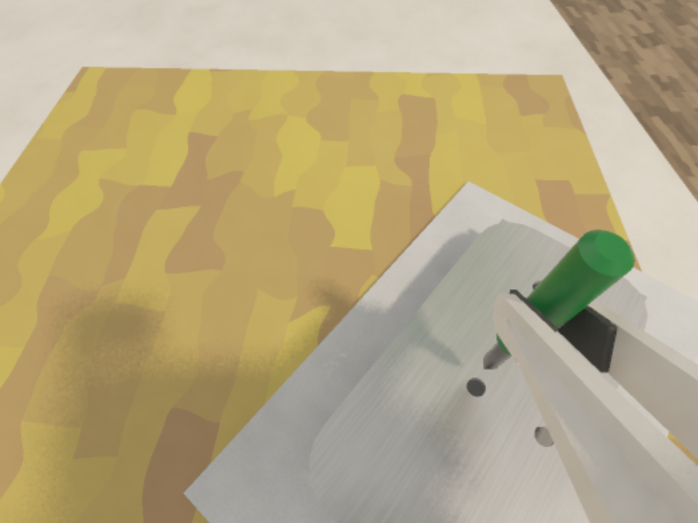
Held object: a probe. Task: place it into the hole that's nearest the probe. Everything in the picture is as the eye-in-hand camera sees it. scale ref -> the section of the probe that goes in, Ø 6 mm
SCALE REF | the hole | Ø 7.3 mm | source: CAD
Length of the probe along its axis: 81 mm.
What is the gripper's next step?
Tilt the probe's tail end 2° to the left and 3° toward the top of the picture, pivoting on its leading end. Shift the probe 1.0 mm to the left and 3.8 mm toward the bottom of the picture. Then push it straight in.
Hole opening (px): (476,387)
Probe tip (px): (484,368)
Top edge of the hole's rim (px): (474,377)
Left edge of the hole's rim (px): (466,387)
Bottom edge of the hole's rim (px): (477,396)
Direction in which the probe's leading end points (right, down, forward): [-0.03, 0.49, 0.87]
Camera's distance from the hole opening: 16.6 cm
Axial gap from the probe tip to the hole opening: 10.3 mm
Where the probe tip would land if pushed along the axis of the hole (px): (477,377)
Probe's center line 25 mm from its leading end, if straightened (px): (504,340)
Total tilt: 4°
